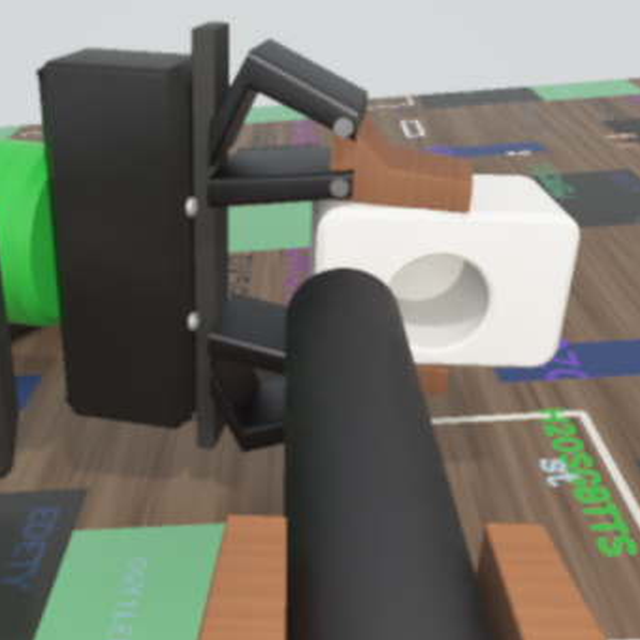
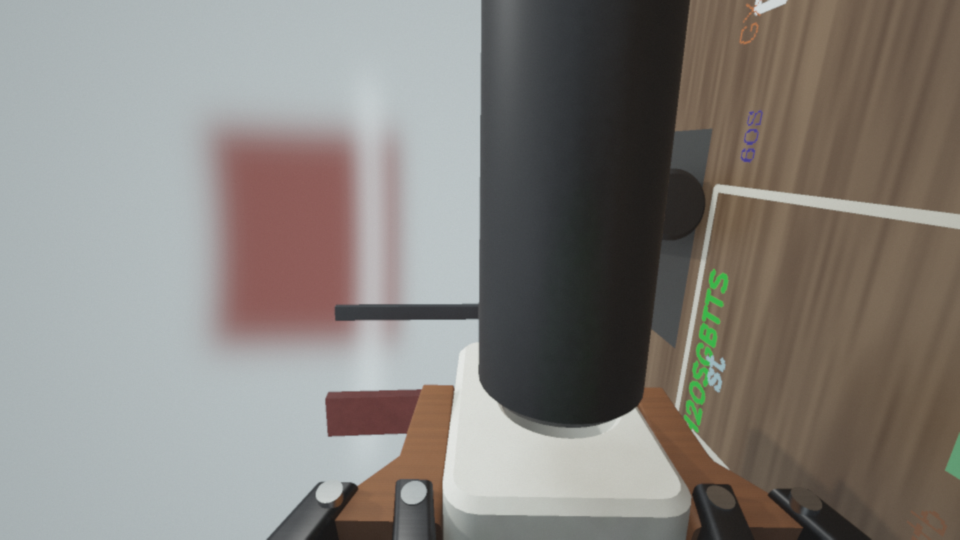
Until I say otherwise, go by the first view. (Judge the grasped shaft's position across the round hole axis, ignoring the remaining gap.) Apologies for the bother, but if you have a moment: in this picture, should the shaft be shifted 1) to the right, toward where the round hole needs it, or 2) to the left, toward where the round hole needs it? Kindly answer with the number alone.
1

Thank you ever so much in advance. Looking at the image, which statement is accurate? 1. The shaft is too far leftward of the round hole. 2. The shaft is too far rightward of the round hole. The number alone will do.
1

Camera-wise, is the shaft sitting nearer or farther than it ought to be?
nearer
